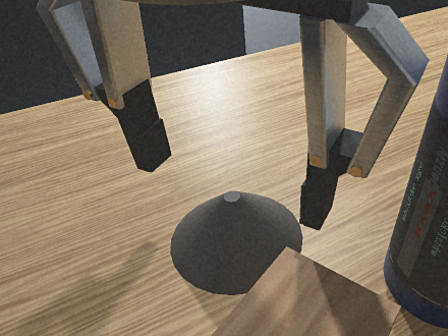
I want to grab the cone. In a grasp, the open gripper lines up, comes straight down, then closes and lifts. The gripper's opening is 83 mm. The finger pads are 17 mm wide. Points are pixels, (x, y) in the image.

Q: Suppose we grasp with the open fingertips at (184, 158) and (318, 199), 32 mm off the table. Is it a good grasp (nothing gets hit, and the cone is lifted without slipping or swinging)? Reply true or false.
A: false
